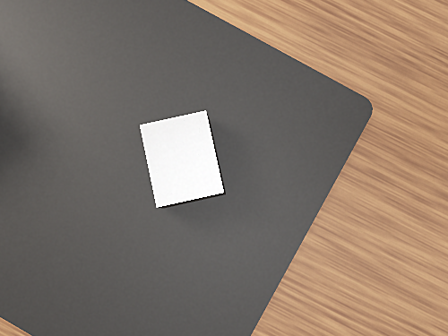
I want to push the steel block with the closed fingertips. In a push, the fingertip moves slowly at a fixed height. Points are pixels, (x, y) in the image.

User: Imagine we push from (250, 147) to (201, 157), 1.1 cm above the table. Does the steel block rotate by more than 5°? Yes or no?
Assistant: No
